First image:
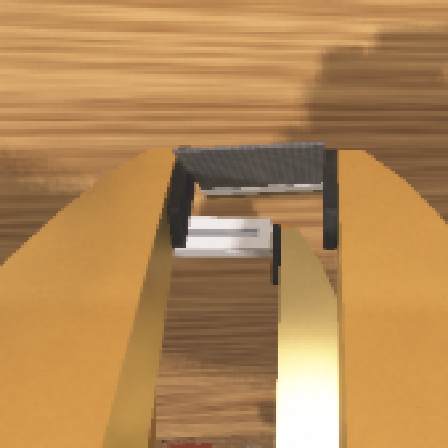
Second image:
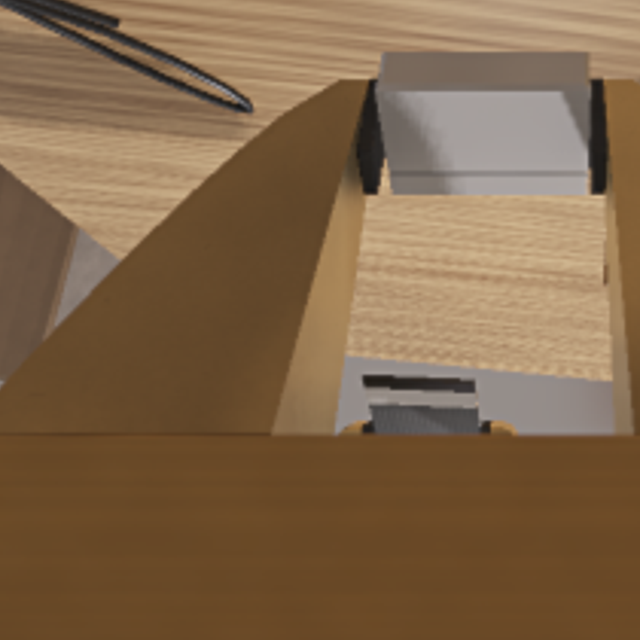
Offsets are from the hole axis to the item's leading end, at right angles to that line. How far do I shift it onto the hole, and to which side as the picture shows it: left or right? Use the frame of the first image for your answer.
17.5 mm to the left
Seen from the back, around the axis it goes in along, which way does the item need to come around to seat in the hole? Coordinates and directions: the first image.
Clockwise
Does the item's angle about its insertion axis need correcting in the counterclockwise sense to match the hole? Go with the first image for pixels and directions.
No.
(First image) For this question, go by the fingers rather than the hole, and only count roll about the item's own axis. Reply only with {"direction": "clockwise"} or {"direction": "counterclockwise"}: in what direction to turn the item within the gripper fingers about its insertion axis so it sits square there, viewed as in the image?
{"direction": "clockwise"}
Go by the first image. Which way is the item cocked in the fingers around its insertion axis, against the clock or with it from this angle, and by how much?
Against the clock, 3.4°
